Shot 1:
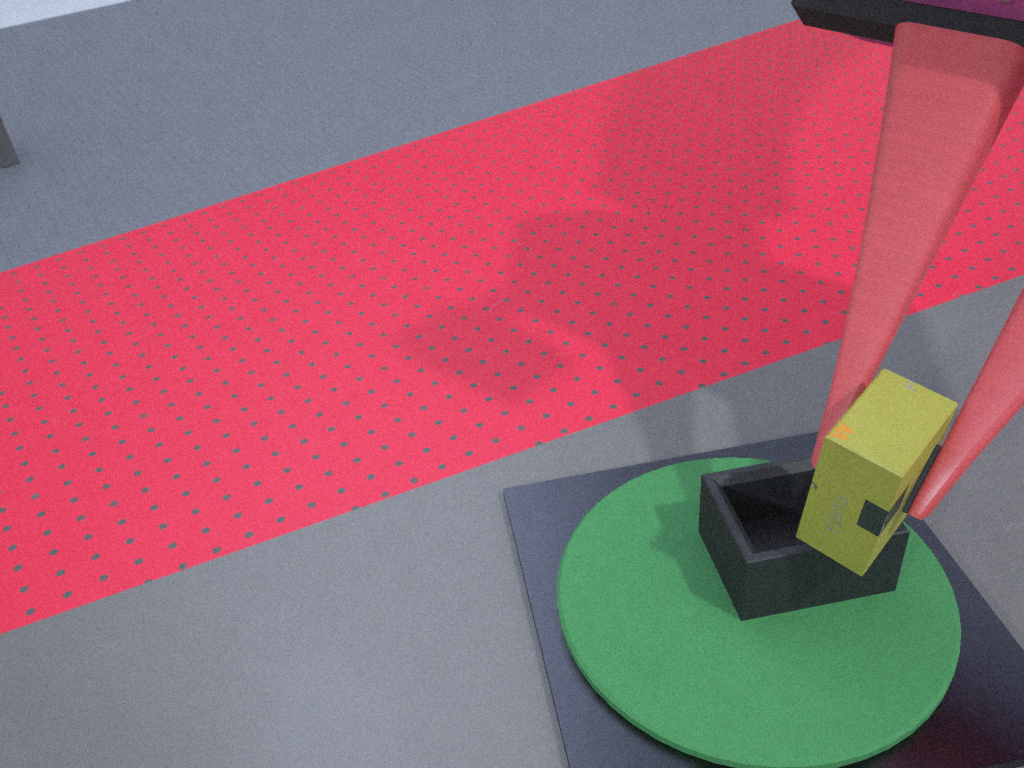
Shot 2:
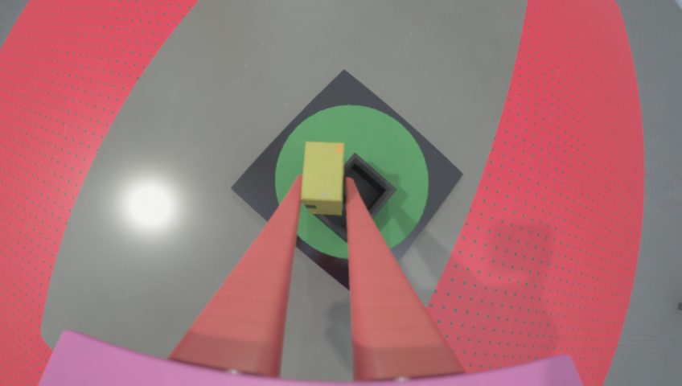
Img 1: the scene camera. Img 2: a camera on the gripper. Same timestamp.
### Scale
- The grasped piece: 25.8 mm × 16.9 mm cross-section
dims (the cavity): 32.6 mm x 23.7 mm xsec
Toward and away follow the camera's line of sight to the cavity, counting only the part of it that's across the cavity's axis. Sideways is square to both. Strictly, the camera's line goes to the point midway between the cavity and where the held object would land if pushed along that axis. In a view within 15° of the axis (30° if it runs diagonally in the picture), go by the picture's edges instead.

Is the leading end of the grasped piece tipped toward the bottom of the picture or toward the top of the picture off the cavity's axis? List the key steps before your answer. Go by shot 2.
Leading end at (327, 190)
30 mm back along its center line: (324, 175)
If it were straight, that would be at (332, 183)
The difference has a component of 7.8 px toward the top of the picture
At about 2.23 px/mm, that's 7.8 / 2.23 = 3.5 mm
Its rear end leans asin(3.5 / 30) = 7° that way, so its leading end points toward the bottom of the picture
=> down
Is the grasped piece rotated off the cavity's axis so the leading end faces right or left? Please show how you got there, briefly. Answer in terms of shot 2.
Leading end at (327, 190)
30 mm back along its center line: (324, 175)
If it were straight, that would be at (332, 183)
The difference has a component of 8.5 px left
At about 2.25 px/mm, that's 8.5 / 2.25 = 3.8 mm
Its rear end leans asin(3.8 / 30) = 7° that way, so its leading end points right
=> right
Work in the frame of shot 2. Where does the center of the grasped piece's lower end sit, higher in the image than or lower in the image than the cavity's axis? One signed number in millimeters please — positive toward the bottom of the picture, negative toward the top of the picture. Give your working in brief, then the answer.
Leading end at (327, 190), cavity at (353, 197)
Gap along the axis ≈ 3.6 mm
Pushed straight in, it lands at (326, 191)
Its miss has a component of 5.6 px toward the top of the picture
Scale that way ≈ 1.8 px/mm
Offset = 5.6 / 1.8 = 3.1 mm
=> -3.1
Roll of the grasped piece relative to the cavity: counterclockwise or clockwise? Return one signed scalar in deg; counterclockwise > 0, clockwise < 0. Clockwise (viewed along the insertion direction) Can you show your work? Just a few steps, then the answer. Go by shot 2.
Across its leading end, its midline runs from (312, 190) to (341, 191)
Matched to the cavity, that would run from (316, 181) to (338, 200)
So it's rolled about 37° counterclockwise
=> 37
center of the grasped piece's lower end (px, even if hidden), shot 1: (854, 522)
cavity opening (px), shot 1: (800, 500)
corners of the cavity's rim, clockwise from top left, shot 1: (722, 481), (840, 459), (885, 521), (757, 546)
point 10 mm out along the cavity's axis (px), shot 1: (805, 471)
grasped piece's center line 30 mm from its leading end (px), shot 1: (884, 442)
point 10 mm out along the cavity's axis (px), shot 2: (356, 195)
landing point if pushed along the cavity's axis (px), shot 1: (852, 532)
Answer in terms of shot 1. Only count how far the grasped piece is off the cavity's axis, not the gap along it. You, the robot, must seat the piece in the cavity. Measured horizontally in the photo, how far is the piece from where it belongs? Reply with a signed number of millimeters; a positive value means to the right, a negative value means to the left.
+13.1 mm
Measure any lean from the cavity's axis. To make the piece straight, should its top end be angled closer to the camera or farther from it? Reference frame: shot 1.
It should be angled farther from the camera.
